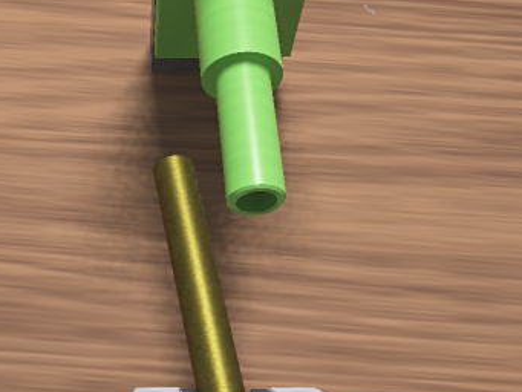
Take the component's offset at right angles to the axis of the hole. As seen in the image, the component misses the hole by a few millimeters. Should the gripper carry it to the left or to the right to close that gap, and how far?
To the right, 10 mm
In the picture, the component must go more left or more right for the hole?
More right
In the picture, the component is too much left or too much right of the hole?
Too much left
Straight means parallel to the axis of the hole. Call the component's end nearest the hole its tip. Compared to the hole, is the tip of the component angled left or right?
Left.
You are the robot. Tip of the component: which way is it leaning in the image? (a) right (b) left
b
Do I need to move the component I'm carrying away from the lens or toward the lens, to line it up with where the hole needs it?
I need to move it away from the lens.
